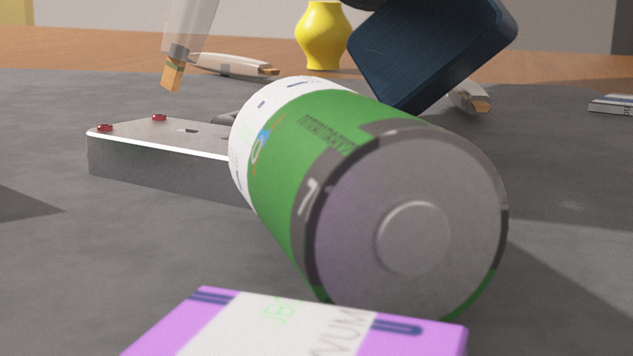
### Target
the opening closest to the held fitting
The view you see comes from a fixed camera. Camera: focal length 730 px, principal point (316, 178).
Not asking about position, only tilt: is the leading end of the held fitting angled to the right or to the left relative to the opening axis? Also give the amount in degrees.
left, 16.4 deg
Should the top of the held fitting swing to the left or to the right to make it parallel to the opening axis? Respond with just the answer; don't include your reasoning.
left
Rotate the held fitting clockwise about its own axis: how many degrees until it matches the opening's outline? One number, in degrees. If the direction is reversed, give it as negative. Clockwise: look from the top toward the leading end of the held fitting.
-17.3
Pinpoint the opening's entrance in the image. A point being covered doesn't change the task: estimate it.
(188, 130)
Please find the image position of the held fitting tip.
(169, 88)
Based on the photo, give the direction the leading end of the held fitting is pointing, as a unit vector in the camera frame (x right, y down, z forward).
[-0.31, 0.92, 0.23]
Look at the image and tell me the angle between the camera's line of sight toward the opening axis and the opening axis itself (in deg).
78.9 deg
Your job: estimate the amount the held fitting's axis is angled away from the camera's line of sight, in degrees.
79.7 deg
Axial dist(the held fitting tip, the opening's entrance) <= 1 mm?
no
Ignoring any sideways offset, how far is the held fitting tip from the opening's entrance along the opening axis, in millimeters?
11.8 mm
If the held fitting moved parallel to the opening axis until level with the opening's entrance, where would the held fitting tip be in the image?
(171, 130)
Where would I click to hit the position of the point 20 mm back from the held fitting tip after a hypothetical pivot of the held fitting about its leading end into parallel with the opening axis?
(168, 14)
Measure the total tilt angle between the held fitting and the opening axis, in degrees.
16.6 deg
